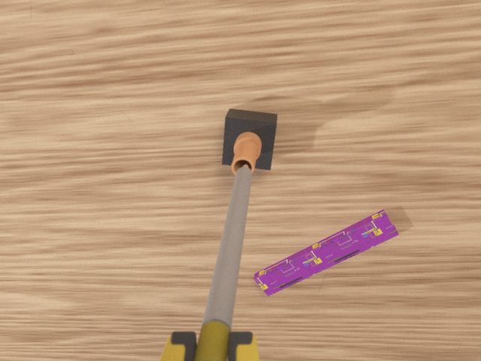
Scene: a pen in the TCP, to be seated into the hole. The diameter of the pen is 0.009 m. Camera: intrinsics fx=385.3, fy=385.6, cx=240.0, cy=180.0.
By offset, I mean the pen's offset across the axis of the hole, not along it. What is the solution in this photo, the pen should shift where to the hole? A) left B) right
A
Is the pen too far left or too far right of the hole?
right
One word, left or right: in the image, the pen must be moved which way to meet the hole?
left
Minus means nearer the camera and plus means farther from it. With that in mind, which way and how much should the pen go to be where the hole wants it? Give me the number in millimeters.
+3.7 mm
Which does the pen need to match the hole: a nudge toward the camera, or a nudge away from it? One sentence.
It needs a nudge away from the camera.
